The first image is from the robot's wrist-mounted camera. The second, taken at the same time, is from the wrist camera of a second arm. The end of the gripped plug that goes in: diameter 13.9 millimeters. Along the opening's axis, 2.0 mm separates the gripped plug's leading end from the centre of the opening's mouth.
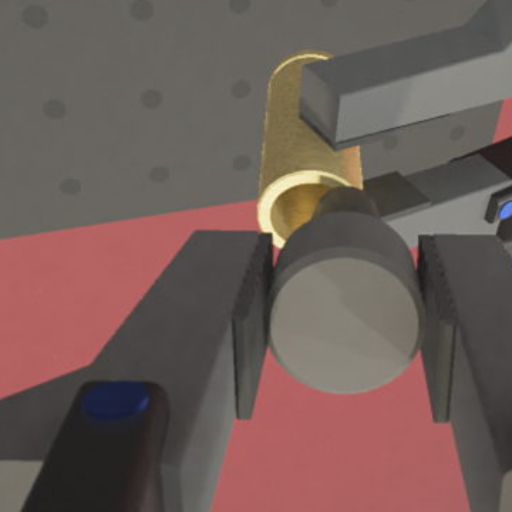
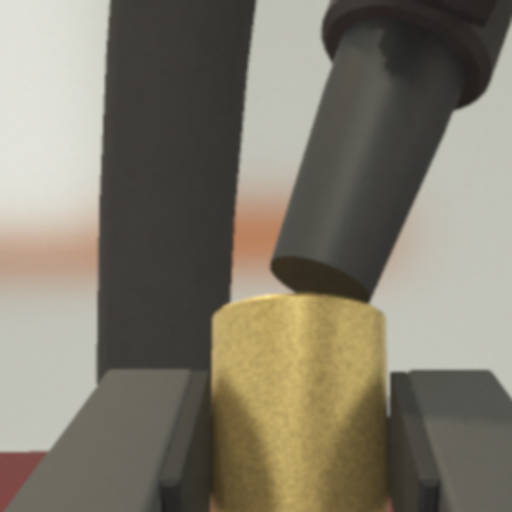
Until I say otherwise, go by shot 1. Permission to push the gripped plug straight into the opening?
No. Swing the gripped plug's tail end 2° right and 20° away from the camera, pivoting on its tip. Move the gripped plug 6.1 mm left and 1.3 mm away from the camera. Then slide it straight in.
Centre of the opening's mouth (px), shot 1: (311, 216)
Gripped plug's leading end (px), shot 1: (346, 216)
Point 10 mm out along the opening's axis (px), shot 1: (311, 254)
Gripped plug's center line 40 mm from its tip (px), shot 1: (344, 317)
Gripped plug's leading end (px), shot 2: (319, 283)
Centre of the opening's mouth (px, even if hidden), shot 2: (299, 318)
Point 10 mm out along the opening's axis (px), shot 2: (299, 229)
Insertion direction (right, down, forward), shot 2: [0.00, 0.99, -0.14]
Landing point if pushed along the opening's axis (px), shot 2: (319, 302)
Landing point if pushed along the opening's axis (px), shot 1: (345, 209)
